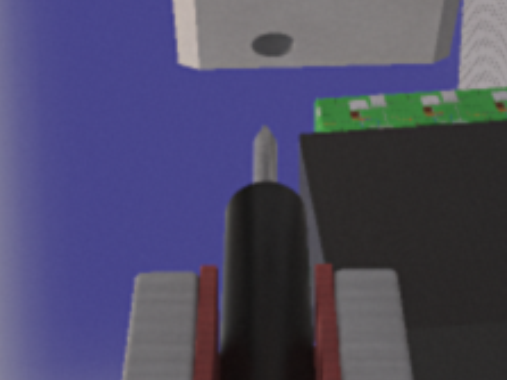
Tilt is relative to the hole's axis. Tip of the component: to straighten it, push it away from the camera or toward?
Toward
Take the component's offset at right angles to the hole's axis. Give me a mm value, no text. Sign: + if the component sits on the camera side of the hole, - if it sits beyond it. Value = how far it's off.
-2.6
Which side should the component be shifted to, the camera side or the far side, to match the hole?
The camera side, 2.6 mm.
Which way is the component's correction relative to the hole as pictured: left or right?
Right
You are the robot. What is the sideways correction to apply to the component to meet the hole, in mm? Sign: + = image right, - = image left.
+1.2 mm
